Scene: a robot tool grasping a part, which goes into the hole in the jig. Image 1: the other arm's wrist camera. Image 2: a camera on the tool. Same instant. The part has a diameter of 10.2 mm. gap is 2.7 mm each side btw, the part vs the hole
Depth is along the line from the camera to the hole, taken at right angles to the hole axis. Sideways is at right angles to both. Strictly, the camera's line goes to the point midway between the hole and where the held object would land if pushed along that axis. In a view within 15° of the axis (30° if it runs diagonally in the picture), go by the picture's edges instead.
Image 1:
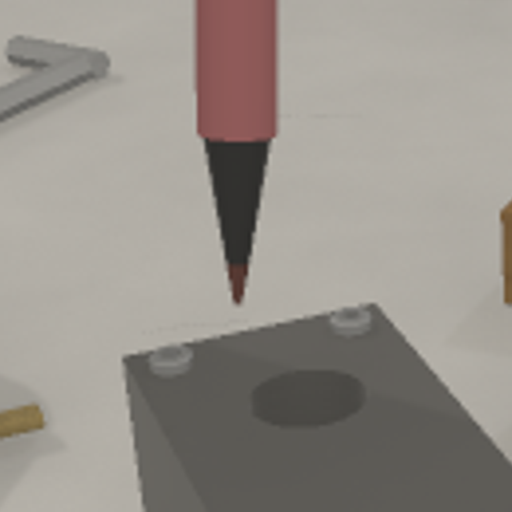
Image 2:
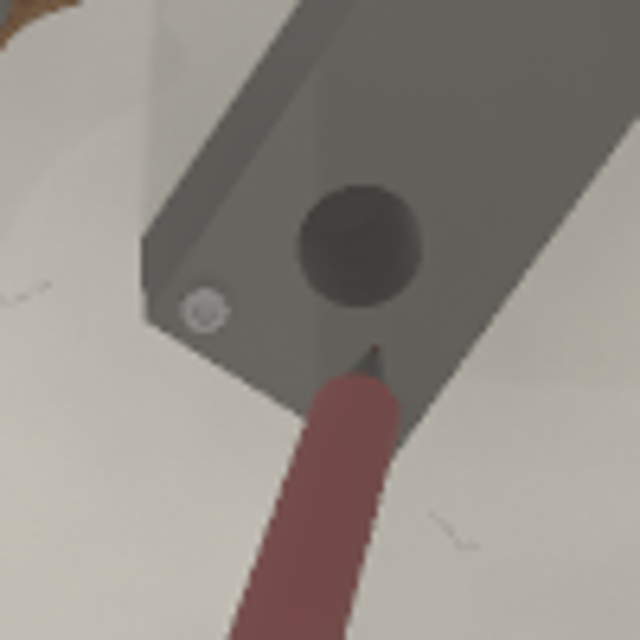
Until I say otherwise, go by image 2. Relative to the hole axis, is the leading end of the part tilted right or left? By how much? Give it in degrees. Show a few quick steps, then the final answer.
Leading end at (375, 348)
50 mm back along its center line: (324, 515)
If it were straight, that would be at (427, 490)
The difference has a component of 105.0 px left
At about 9.92 px/mm, that's 105.0 / 9.92 = 10.6 mm
Its rear end leans asin(10.6 / 50) = 12° that way, so its leading end points right
=> right, 12°
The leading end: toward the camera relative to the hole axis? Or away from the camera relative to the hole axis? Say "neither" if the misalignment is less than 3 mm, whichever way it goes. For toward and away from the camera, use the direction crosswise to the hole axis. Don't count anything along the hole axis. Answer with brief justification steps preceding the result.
Image 2: leading end at (375, 348), hole at (360, 246)
Image 1: leading end at (237, 304), hole at (307, 397)
Let g be the gap along the axis, d the offset away from image 2's camera, and s the offset to the right in image 2
s ≈ -2.6 mm
In image 2 it looks 12.0 mm out along the axis: 0.26 g + 0.96 d + 0.02 s = 12.0
In image 1 it looks 12.9 mm out along the axis: 0.88 g + 0.17 d - 0.45 s = 12.9
Solving: g = 11.5 mm, d = 9.4 mm
=> away
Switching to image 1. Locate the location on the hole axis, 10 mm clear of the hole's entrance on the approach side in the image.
(301, 329)
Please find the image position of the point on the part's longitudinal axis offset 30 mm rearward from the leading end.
(236, 73)
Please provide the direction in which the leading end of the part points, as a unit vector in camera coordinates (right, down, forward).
[-0.04, 0.96, 0.26]
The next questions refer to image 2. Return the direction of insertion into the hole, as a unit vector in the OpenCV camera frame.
[-0.03, -0.32, 0.95]
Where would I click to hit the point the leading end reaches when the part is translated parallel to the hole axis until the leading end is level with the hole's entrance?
(366, 322)
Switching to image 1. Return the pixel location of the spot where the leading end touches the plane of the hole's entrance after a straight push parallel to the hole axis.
(246, 382)
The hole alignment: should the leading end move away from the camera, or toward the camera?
toward
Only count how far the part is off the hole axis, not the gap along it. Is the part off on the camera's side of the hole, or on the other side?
the other side
